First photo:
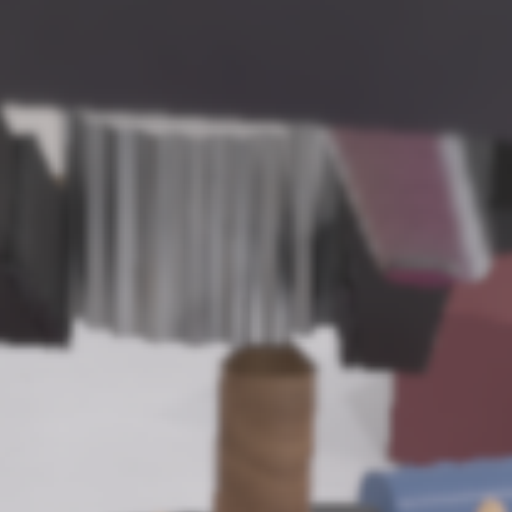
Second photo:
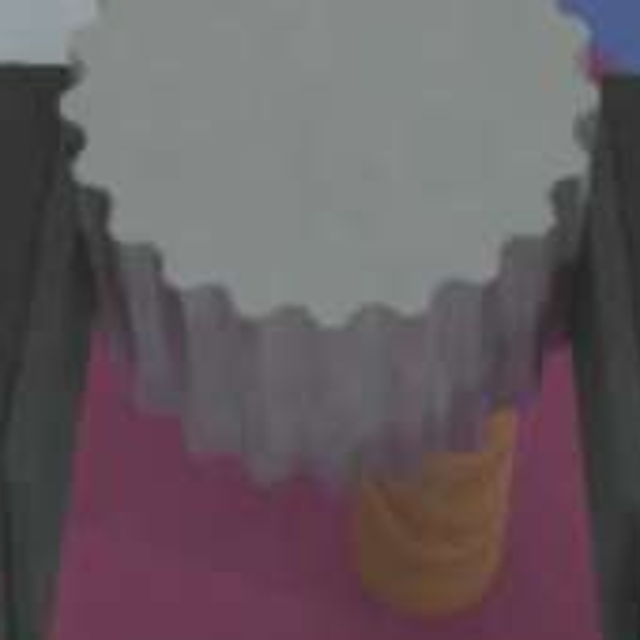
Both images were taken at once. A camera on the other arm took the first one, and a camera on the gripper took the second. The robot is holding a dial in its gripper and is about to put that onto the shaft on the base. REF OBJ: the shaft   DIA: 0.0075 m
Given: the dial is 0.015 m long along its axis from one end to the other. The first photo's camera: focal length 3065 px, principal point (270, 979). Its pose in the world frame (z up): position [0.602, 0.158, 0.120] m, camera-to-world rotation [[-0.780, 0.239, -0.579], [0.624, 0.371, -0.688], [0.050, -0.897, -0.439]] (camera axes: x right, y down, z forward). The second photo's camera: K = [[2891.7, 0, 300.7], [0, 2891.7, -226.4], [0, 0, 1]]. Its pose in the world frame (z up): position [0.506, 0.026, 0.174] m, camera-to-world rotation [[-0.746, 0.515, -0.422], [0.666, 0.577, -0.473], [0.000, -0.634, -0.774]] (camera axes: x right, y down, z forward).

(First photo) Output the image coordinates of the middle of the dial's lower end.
(204, 308)
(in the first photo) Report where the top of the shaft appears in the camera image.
(269, 342)
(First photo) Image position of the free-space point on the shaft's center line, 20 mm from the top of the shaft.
(283, 63)
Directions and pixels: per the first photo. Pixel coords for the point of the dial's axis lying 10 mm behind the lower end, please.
(206, 170)
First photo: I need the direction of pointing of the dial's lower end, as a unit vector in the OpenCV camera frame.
[-0.02, 0.89, 0.46]
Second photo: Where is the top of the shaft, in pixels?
(447, 283)
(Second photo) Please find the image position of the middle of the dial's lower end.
(335, 265)
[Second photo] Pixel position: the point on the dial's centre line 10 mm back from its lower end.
(331, 145)
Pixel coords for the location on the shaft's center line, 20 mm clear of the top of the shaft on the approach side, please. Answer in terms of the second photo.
(468, 22)
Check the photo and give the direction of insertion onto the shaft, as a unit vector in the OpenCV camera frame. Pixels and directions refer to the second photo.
[0.00, 0.63, 0.77]
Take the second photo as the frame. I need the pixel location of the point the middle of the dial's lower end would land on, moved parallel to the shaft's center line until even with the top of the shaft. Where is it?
(335, 293)
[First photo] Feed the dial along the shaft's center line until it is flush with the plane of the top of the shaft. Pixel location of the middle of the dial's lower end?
(203, 340)
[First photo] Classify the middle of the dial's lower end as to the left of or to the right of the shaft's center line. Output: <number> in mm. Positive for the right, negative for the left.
-4.9
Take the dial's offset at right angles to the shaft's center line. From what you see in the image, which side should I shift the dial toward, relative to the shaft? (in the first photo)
The right
